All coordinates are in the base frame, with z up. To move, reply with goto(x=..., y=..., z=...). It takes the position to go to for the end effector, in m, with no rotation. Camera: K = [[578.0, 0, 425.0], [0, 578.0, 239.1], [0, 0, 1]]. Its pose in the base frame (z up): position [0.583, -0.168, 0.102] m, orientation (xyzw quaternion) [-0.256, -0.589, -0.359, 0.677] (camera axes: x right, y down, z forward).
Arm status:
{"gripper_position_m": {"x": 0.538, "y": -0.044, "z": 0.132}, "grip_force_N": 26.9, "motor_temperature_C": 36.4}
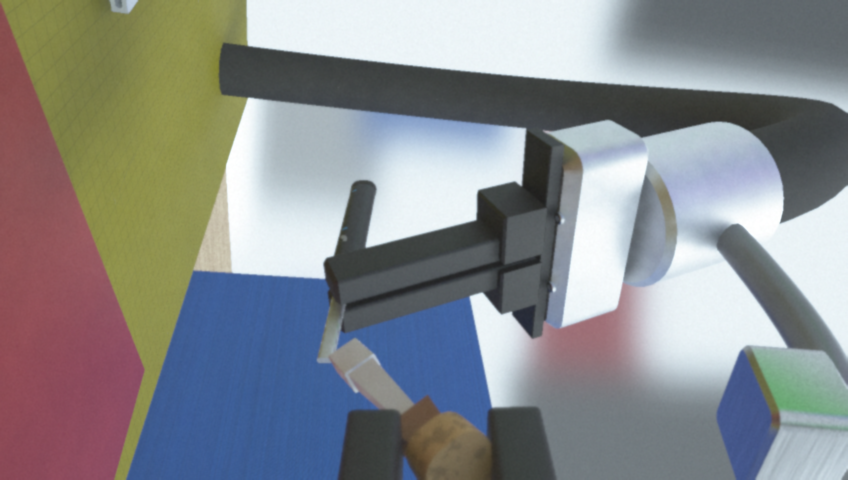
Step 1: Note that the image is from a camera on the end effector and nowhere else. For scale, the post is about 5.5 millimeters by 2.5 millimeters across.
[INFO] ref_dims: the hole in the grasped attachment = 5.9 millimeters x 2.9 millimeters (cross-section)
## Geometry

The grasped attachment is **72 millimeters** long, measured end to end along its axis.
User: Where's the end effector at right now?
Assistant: {"x": 0.538, "y": -0.044, "z": 0.132}

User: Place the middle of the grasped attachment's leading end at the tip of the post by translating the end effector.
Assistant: goto(x=0.535, y=-0.033, z=0.126)
